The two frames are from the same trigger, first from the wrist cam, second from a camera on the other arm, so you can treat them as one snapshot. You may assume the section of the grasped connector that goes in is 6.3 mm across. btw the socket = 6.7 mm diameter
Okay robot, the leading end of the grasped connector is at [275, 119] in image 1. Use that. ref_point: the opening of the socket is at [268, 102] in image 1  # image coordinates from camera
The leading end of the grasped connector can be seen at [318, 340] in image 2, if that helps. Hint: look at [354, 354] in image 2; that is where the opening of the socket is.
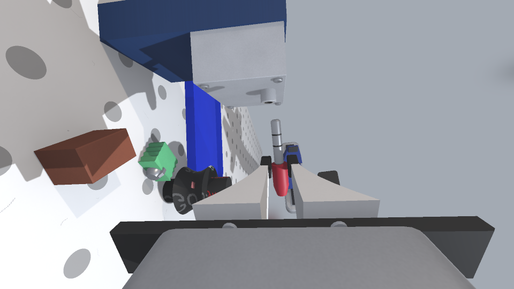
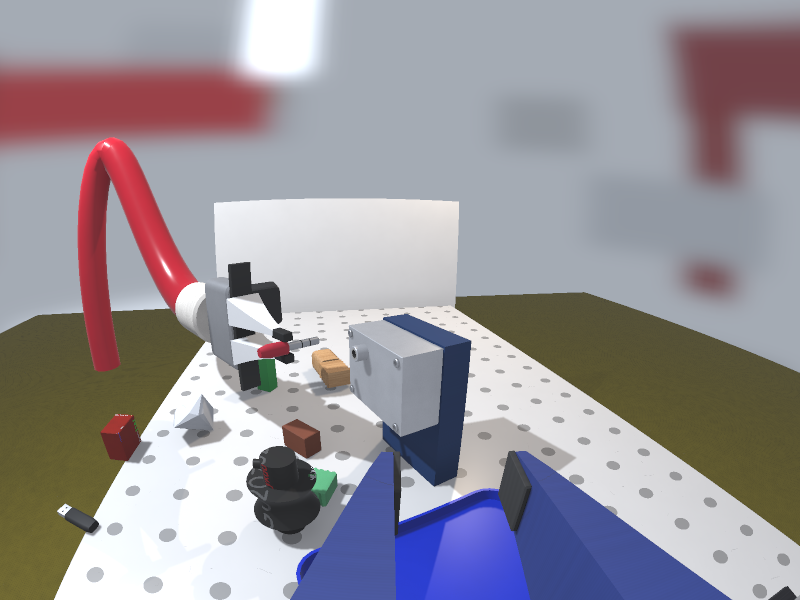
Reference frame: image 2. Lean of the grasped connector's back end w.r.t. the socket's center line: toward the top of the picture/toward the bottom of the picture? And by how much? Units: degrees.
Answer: 3 degrees down
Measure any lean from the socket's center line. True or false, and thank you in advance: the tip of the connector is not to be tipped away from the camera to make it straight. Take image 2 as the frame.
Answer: True
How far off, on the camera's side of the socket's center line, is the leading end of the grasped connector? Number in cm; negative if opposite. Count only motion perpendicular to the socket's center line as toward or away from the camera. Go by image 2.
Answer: -2.58
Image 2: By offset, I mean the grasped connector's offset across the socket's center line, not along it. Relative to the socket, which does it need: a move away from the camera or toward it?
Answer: toward
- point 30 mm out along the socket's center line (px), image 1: [270, 140]
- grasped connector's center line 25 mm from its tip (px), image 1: [278, 156]
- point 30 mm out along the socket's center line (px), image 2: [317, 360]
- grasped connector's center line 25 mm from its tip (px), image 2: [291, 346]
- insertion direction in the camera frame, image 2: [0.85, -0.11, 0.51]
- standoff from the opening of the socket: 1.80 cm
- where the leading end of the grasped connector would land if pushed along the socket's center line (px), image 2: [338, 336]
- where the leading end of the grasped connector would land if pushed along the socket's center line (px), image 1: [273, 91]
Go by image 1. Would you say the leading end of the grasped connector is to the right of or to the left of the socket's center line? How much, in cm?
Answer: 0.42 cm right
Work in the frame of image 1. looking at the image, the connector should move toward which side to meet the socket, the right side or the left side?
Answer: the left side
